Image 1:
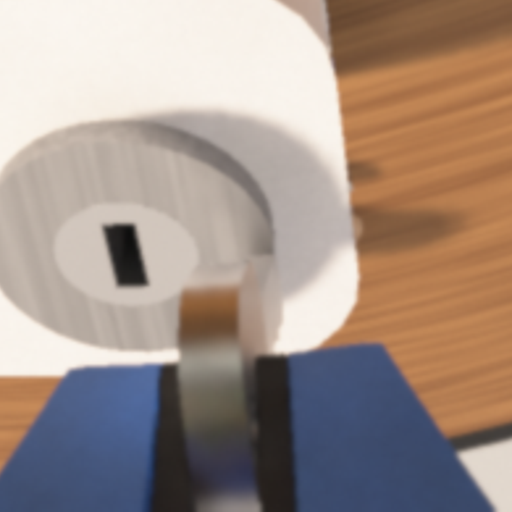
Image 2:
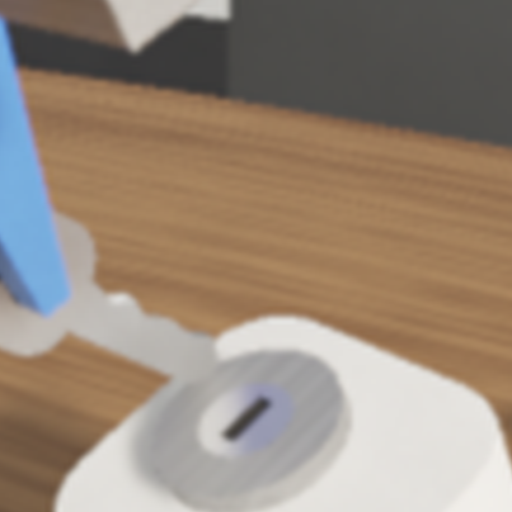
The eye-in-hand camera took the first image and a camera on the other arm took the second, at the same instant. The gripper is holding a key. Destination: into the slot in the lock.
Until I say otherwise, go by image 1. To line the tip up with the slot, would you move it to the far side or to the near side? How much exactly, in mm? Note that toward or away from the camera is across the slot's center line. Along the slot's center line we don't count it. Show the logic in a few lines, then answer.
Image 1: tip at (268, 287), slot at (125, 256)
Image 2: tip at (210, 362), slot at (246, 419)
Let g be the gap along the axis, d the offset away from image 1's camera, and s the offset to the right in image 1
s ≈ 13.9 mm
In image 1 it looks 1.7 mm out along the axis: 0.65 g + 0.76 d - 0.07 s = 1.7
In image 2 it looks -1.2 mm across the axis (right is positive): 0.96 d - 0.28 s = -1.2
Solving: g = 0.8 mm, d = 2.8 mm
Final answer: near side, 2.8 mm
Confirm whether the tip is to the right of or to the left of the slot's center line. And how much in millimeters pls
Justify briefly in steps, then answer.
Tip at (268, 287), slot at (125, 256)
Gap along the axis ≈ 0.8 mm
Pushed straight in, it lands at (268, 282)
Its miss has a component of 143.2 px right
Scale that way ≈ 10.34 px/mm
Offset = 143.2 / 10.34 = 13.8 mm
Final answer: right, 13.8 mm
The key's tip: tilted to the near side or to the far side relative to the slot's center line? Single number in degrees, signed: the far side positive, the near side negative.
30
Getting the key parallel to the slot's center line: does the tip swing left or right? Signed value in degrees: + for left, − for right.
6
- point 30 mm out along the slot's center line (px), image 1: (94, 483)
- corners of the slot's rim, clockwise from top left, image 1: (101, 224), (135, 222), (150, 286), (117, 287)
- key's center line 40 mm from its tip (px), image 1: (230, 406)
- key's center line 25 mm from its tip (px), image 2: (94, 309)
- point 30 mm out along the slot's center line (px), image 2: (168, 256)
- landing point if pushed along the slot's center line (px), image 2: (212, 366)
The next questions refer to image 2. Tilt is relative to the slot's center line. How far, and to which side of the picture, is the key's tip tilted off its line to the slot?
26° to the right
